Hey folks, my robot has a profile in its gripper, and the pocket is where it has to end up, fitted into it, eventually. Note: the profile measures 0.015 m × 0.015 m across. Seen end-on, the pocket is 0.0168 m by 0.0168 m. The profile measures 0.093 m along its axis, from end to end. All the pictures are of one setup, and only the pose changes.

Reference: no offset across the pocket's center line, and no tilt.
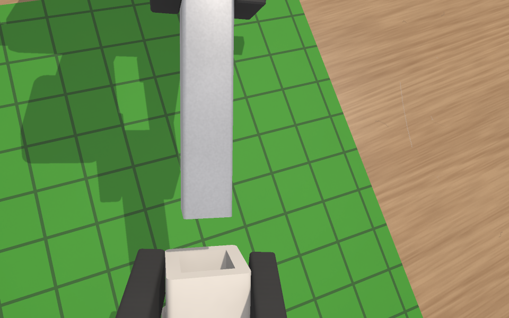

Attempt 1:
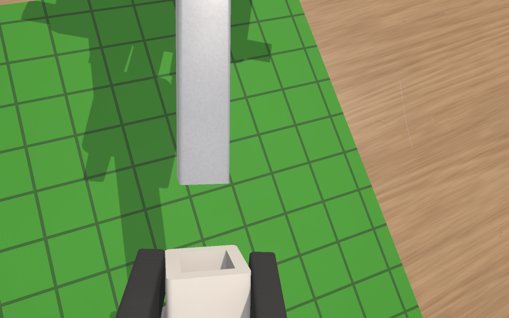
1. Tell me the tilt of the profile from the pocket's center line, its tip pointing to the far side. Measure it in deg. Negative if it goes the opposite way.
0

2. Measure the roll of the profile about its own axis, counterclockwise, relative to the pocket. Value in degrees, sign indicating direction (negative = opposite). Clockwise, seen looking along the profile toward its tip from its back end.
+1

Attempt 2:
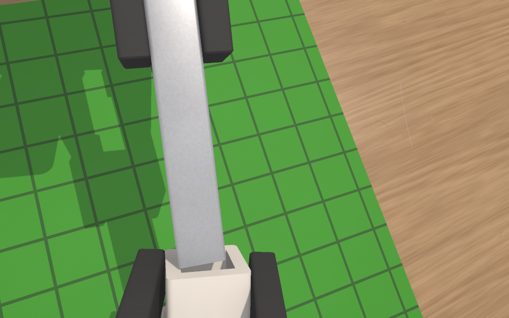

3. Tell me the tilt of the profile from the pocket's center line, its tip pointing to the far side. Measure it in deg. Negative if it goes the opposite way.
-1

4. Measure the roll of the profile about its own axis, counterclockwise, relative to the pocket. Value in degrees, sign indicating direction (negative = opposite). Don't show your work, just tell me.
-1

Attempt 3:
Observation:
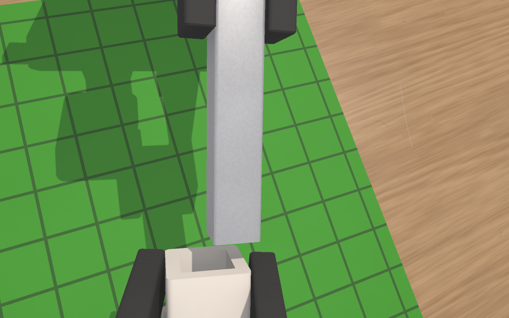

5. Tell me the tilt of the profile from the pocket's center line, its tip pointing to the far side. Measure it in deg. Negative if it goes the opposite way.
0

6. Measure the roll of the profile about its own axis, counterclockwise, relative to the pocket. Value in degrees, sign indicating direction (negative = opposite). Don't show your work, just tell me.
+2

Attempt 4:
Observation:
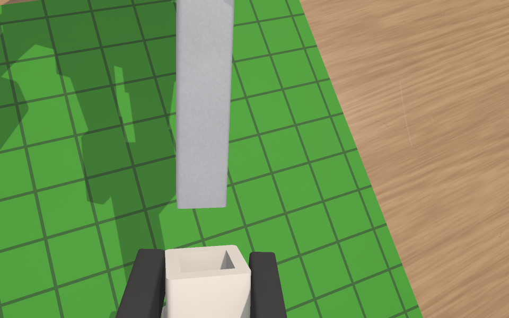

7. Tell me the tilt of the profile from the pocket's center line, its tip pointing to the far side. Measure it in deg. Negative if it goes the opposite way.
+9

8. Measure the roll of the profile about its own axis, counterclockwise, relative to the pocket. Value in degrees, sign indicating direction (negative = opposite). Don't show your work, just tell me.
-1

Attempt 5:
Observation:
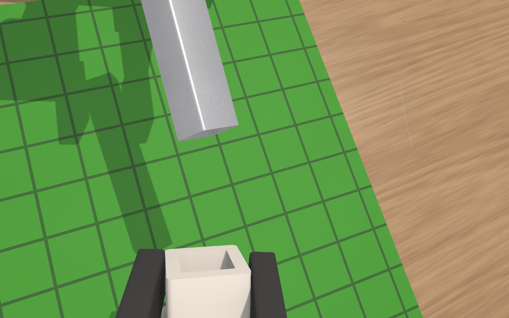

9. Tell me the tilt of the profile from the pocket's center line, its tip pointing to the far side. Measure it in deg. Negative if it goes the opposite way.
-10

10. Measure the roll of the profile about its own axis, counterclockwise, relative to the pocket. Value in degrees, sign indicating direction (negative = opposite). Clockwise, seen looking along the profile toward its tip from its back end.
+30

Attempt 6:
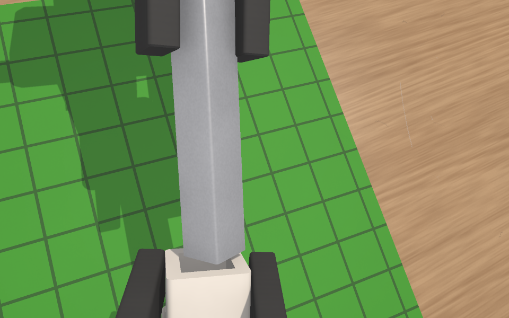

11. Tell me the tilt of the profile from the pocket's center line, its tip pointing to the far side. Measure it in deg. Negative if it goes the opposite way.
0

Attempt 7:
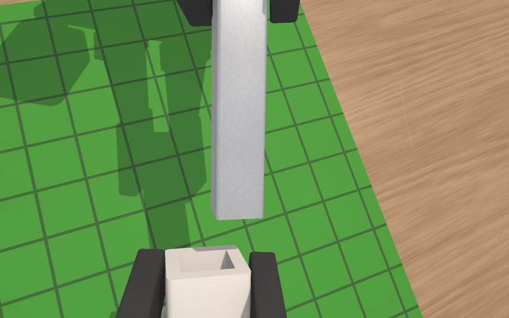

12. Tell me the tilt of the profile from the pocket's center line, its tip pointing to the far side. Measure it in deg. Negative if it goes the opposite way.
0

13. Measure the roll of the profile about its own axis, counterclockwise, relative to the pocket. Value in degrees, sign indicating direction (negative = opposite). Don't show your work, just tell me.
-1
